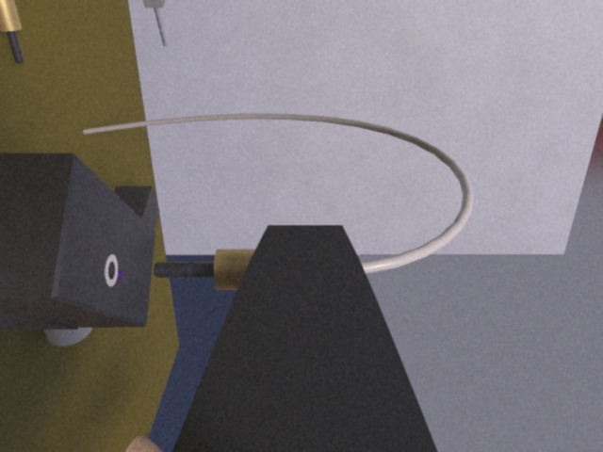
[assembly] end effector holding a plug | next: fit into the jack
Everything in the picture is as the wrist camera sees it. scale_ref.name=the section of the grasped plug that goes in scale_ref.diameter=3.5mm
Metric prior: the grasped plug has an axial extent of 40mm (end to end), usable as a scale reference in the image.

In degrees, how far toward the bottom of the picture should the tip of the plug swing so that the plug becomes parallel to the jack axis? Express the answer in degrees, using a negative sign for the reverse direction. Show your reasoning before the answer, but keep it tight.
Tip at (155,269)
20 mm back along its center line: (244,269)
If it were straight, that would be at (244,269)
The difference has a component of 0.1 px toward the top of the picture
At about 4.47 px/mm, that's 0.1 / 4.47 = 0.0 mm
Its back end leans asin(0.0 / 20) = 0° that way
Answer: 0
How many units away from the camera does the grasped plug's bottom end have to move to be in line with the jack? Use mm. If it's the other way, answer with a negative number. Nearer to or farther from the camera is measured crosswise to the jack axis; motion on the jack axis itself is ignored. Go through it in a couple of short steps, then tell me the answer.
Tip at (155,269), jack at (111,270)
Gap along the axis ≈ 9.8 mm
Pushed straight in, it lands at (111,269)
Its miss has a component of 0.4 px nearer to the camera
Scale that way ≈ 1.75 px/mm
Offset = 0.4 / 1.75 = 0.2 mm
Answer: 0.2
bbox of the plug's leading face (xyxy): [153, 264, 156, 275]
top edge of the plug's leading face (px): (155,264)
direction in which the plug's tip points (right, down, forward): [-1.00, 0.00, 0.00]
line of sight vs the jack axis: 69°
